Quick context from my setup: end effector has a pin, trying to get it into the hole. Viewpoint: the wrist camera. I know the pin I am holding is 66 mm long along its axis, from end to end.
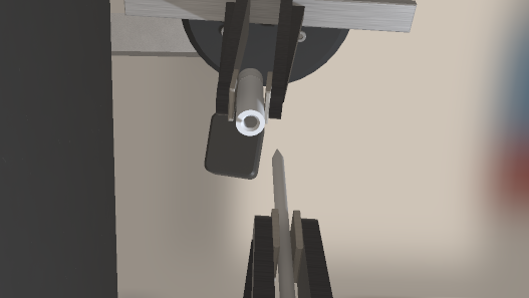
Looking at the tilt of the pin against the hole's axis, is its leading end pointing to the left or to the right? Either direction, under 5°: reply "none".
none
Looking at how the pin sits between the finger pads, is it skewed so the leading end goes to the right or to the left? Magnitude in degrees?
1.4° left
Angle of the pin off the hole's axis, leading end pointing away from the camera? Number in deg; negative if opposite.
-1.0
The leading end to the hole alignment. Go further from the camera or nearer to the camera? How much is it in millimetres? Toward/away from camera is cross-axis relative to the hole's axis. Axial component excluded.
4.4 mm nearer
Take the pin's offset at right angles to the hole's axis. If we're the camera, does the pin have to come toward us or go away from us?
toward us
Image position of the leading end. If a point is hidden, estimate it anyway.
(277, 149)
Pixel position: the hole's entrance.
(250, 123)
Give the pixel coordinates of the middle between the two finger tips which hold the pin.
(283, 226)
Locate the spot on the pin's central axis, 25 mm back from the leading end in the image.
(280, 200)
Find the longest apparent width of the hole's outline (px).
14
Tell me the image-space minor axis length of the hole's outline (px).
12
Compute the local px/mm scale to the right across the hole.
3.2
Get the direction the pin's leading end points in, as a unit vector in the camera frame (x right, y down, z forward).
[0.06, -0.68, 0.73]
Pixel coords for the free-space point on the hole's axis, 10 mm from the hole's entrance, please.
(250, 139)
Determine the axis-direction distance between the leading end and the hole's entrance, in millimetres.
9.2
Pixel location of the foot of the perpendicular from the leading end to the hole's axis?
(250, 138)
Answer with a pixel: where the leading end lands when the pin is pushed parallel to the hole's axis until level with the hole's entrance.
(275, 133)
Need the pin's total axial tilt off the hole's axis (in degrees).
1.0
